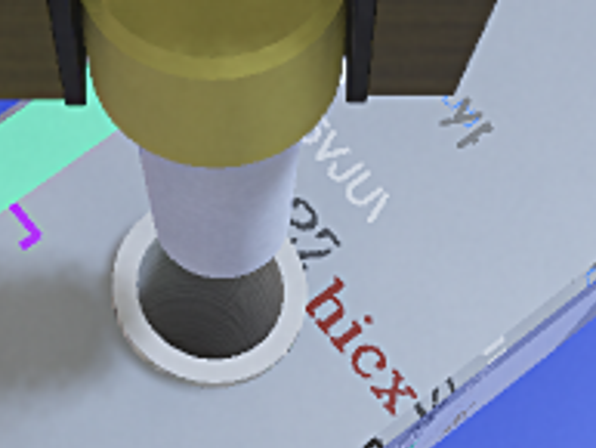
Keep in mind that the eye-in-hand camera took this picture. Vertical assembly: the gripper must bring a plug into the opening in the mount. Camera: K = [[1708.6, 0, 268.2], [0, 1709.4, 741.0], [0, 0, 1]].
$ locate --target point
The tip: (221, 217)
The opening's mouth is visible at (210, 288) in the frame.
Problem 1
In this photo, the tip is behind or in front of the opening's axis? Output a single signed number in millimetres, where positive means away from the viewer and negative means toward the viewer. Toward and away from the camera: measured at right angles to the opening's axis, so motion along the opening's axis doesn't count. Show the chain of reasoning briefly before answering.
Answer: Tip at (221, 217), opening at (210, 288)
Gap along the axis ≈ 16.0 mm
Pushed straight in, it lands at (201, 287)
Its miss has a component of 2.4 px toward the viewer
Scale that way ≈ 9.53 px/mm
Offset = 2.4 / 9.53 = 0.3 mm
=> -0.3

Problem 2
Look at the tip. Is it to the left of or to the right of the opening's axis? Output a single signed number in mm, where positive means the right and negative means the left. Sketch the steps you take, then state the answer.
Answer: Tip at (221, 217), opening at (210, 288)
Gap along the axis ≈ 16.0 mm
Pushed straight in, it lands at (201, 287)
Its miss has a component of 8.9 px to the left
Scale that way ≈ 10.16 px/mm
Offset = 8.9 / 10.16 = 0.9 mm
=> -0.9

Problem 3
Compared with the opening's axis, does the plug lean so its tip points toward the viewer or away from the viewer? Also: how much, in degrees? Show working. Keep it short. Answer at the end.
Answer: Tip at (221, 217)
20 mm back along its center line: (216, 77)
If it were straight, that would be at (253, 105)
The difference has a component of 17.7 px away from the viewer
At about 11.77 px/mm, that's 17.7 / 11.77 = 1.5 mm
Its rear end leans asin(1.5 / 20) = 4° that way, so its tip points toward the viewer
=> 4° toward

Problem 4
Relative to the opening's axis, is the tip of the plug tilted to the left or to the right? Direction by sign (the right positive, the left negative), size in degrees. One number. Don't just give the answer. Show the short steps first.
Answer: Tip at (221, 217)
20 mm back along its center line: (216, 77)
If it were straight, that would be at (253, 105)
The difference has a component of 43.6 px to the left
At about 12.86 px/mm, that's 43.6 / 12.86 = 3.4 mm
Its rear end leans asin(3.4 / 20) = 10° that way, so its tip points to the right
=> 10
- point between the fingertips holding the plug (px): (215, 48)
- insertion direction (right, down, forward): [-0.15, 0.14, 0.98]
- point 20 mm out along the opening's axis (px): (237, 197)
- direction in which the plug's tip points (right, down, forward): [-0.01, 0.25, 0.97]
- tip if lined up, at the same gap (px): (231, 217)
